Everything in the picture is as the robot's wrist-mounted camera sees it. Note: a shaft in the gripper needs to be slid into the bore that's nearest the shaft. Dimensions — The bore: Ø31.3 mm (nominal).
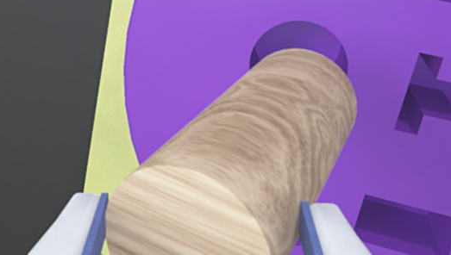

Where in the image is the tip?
(298, 102)
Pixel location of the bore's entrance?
(297, 66)
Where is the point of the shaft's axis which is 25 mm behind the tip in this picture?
(272, 136)
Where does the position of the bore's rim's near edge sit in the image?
(296, 20)
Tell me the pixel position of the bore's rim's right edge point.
(348, 66)
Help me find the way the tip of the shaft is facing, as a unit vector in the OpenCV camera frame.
[0.47, -0.24, 0.85]
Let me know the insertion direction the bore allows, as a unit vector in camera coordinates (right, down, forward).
[0.23, -0.28, 0.93]
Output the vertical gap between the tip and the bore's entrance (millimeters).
31.7
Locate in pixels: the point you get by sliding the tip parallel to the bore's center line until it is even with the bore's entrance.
(297, 66)
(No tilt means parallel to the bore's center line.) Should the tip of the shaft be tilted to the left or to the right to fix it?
The tip should be tilted to the left.
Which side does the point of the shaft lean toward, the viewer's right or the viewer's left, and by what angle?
The viewer's right, 14.6°
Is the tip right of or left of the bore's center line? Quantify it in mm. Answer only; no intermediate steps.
0.0 mm
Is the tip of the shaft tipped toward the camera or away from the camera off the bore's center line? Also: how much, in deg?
2.0 degrees away
